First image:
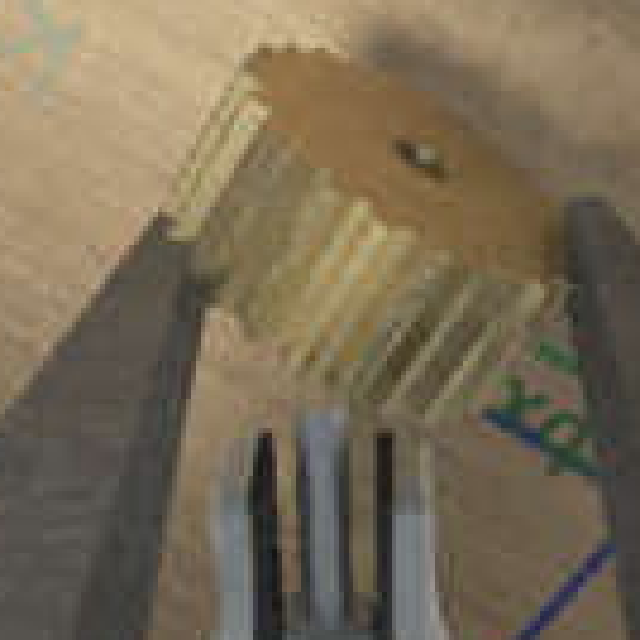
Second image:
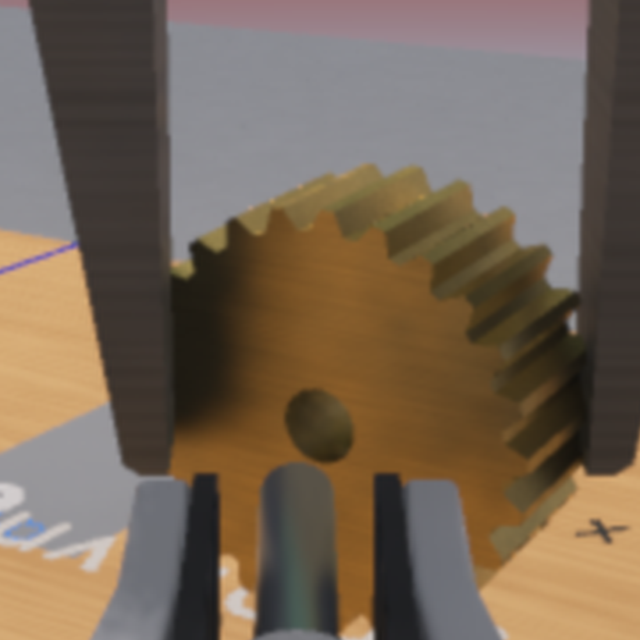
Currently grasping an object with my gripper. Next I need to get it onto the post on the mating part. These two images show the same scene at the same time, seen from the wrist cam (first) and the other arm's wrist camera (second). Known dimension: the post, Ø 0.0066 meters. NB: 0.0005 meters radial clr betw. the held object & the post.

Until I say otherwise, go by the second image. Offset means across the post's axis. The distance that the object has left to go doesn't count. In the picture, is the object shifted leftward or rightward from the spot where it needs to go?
It's shifted rightward.

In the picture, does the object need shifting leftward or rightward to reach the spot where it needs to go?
It needs shifting leftward.

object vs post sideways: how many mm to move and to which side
2 mm, left

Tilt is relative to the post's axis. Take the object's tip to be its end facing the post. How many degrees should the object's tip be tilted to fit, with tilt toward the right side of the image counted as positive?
30°

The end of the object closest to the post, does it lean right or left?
It leans left.

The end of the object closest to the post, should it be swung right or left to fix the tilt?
It should be swung right.
